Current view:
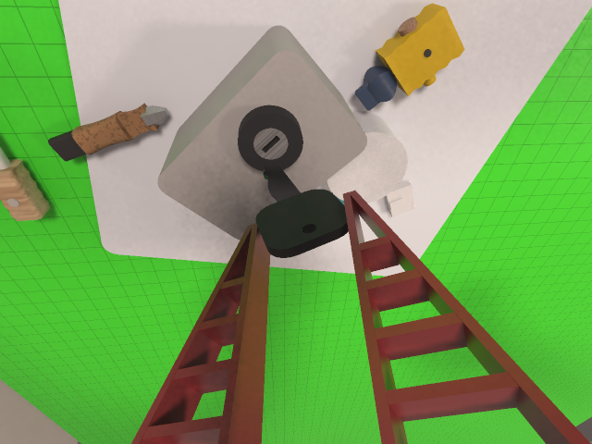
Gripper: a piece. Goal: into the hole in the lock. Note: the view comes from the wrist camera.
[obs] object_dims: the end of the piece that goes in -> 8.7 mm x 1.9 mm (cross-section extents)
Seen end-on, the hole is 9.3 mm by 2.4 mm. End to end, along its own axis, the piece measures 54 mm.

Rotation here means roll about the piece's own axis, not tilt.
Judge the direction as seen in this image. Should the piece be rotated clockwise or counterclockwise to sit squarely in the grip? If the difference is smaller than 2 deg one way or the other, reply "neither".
Counterclockwise
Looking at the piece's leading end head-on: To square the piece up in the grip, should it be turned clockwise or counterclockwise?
Clockwise
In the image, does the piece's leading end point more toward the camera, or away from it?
Away
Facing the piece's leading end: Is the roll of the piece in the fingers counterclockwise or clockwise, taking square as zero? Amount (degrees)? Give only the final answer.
11 deg counterclockwise
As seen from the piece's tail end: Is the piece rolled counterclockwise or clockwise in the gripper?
Clockwise
